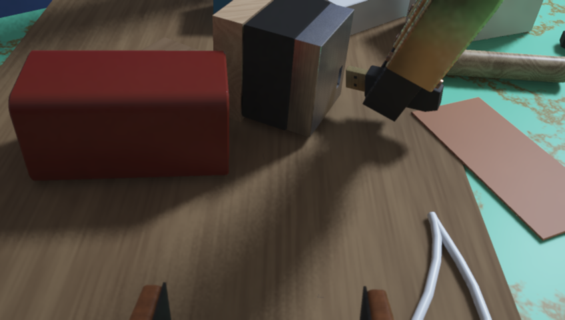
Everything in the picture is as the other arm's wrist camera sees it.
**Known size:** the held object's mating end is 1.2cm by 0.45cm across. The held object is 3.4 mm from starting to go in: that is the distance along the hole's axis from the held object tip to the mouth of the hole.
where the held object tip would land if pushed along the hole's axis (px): (341, 74)
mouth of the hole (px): (339, 76)

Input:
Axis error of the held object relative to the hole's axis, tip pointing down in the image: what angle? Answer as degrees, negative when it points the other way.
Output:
3.2

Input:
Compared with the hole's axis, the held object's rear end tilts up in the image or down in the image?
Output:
up
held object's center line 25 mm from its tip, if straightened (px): (391, 89)

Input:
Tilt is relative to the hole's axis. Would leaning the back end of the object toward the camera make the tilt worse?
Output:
Yes
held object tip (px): (347, 76)

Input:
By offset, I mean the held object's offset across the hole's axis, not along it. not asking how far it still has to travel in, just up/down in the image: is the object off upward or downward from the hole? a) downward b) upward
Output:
b

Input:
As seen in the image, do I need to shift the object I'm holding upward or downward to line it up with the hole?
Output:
downward
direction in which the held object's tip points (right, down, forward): [-0.89, -0.27, 0.37]

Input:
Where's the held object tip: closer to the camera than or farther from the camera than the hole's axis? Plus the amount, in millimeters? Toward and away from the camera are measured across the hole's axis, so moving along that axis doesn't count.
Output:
Unclear from this view: somewhere between 4.0 mm closer and 6.0 mm farther. A closer look or another angle would help.
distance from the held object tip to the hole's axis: 2.7 mm
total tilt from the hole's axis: 5.5°
